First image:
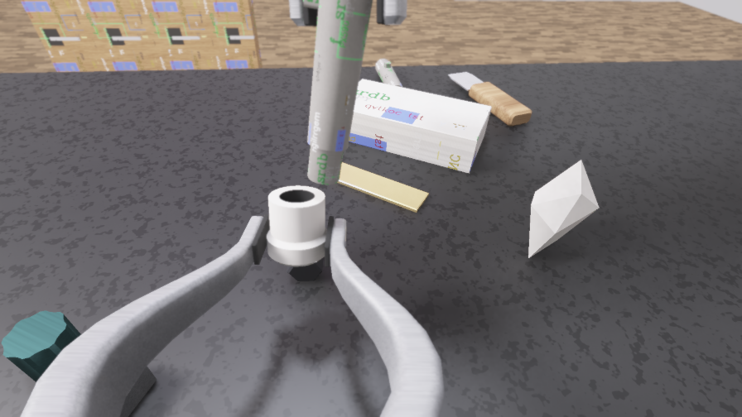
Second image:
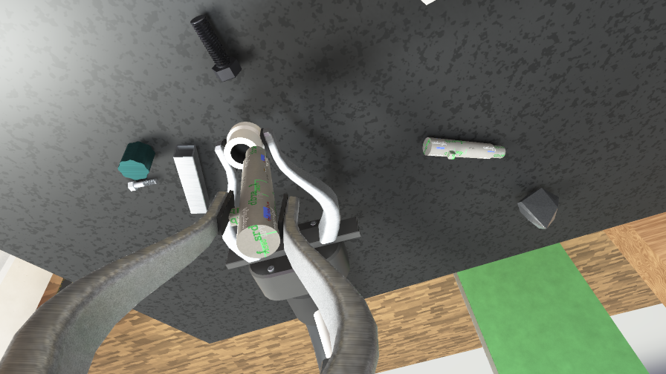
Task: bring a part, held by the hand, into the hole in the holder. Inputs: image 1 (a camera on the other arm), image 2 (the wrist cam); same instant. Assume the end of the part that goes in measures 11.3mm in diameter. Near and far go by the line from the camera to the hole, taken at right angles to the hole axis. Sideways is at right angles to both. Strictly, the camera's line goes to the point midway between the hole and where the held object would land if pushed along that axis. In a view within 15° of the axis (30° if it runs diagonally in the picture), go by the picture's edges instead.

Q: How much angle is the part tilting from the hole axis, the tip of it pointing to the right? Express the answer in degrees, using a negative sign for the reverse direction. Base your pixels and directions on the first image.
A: -6

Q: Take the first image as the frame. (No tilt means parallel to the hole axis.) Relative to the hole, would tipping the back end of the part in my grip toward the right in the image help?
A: No

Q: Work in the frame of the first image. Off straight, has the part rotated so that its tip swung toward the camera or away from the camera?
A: Away from the camera

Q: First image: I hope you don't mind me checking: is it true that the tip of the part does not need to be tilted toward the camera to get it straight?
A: No
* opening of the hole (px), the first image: (297, 196)
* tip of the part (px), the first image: (323, 178)
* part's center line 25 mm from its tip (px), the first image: (332, 108)
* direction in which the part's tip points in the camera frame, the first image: [-0.17, 0.88, 0.45]
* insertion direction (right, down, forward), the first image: [-0.05, 0.91, 0.41]
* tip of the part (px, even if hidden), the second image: (256, 154)
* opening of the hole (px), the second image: (241, 153)
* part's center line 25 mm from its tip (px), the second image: (256, 176)
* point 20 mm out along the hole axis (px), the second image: (236, 169)
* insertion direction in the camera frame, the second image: [-0.07, -0.50, 0.86]
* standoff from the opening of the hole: 7.2 mm
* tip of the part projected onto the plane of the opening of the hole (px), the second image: (257, 149)
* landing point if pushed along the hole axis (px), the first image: (323, 197)

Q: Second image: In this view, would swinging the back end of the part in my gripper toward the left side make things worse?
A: No

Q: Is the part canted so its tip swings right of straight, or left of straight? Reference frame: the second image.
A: Left
